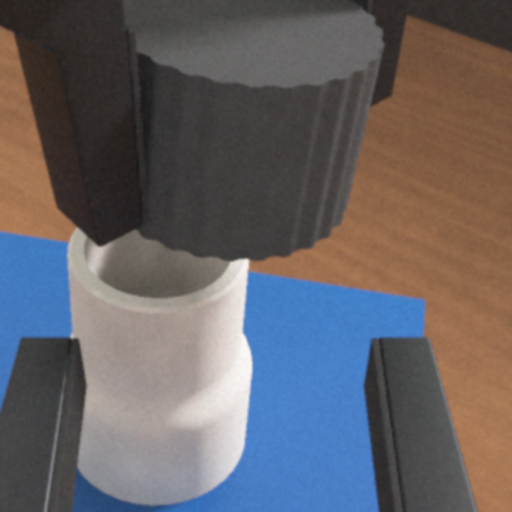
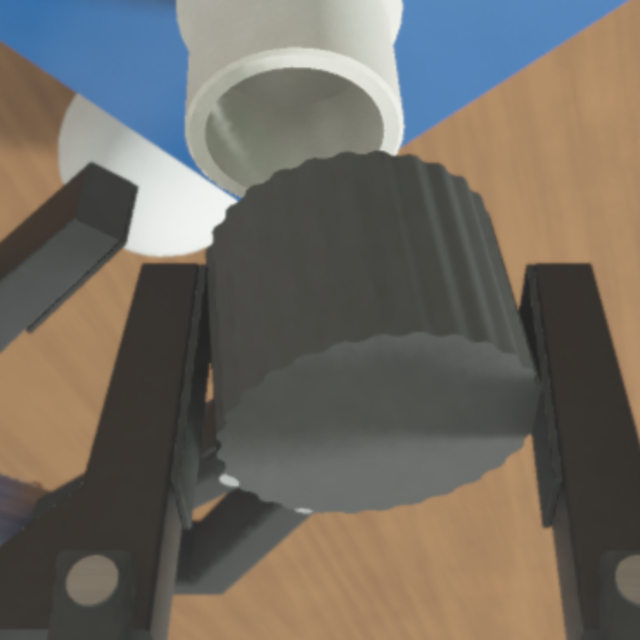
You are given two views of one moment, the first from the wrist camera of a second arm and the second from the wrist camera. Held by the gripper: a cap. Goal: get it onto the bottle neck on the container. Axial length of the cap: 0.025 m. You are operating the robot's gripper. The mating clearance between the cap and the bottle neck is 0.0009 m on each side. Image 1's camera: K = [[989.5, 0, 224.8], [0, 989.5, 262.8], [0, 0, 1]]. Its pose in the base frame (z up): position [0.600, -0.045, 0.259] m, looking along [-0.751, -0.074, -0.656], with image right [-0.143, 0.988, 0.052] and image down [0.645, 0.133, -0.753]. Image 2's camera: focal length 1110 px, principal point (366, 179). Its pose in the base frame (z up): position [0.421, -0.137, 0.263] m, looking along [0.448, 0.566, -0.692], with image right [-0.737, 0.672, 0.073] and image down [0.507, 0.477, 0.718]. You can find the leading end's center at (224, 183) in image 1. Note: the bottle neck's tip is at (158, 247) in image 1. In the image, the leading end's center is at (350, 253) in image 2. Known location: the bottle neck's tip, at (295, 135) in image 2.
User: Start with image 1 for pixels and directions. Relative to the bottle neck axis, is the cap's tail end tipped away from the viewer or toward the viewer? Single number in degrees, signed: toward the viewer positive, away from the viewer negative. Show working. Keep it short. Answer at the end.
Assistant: If it were straight, the cap would be seen about 54° from end-on
It's seen about 56° from end-on
Its tail end leans 56 - 54 = 2° away from the viewer, so its leading end points toward the viewer
Answer: -2
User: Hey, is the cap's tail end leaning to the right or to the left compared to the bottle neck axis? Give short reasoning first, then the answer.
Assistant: Leading end at (224, 183)
20 mm back along its center line: (240, 55)
If it were straight, that would be at (232, 58)
The difference has a component of 9.0 px to the right
At about 7.76 px/mm, that's 9.0 / 7.76 = 1.2 mm
Its tail end leans asin(1.2 / 20) = 3° that way, so its leading end points to the left
Answer: Right
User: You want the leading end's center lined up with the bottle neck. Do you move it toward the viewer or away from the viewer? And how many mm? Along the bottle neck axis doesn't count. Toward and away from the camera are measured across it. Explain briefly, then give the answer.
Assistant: Image 1: leading end at (224, 183), bottle neck at (158, 247)
Image 2: leading end at (350, 253), bottle neck at (295, 135)
Let g be the gap along the axis, d the offset away from image 1's camera, and s the offset to the right in image 1
s ≈ 9.2 mm
In image 1 it looks 9.1 mm out along the axis: 0.76 g + 0.65 d - 0.03 s = 9.1
In image 2 it looks 14.7 mm out along the axis: 0.69 g - 0.57 d + 0.45 s = 14.7
Solving: g = 13.8 mm, d = -1.8 mm
Answer: 1.8 mm away
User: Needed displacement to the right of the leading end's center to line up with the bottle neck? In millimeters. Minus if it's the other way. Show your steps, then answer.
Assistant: Leading end at (224, 183), bottle neck at (158, 247)
Gap along the axis ≈ 13.8 mm
Pushed straight on, it lands at (219, 257)
Its miss has a component of 60.9 px to the right
Scale that way ≈ 6.62 px/mm
Offset = 60.9 / 6.62 = 9.2 mm
Answer: -9.2
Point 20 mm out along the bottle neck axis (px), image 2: (300, 257)
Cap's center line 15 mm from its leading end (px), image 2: (368, 354)
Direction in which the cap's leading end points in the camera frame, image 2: [-0.15, -0.71, 0.69]
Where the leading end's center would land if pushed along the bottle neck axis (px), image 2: (343, 173)
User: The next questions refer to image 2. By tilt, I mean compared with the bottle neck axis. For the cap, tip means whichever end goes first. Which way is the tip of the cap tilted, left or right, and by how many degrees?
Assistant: Left, 4 degrees
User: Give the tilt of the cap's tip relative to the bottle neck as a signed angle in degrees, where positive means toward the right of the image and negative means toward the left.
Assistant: -4°
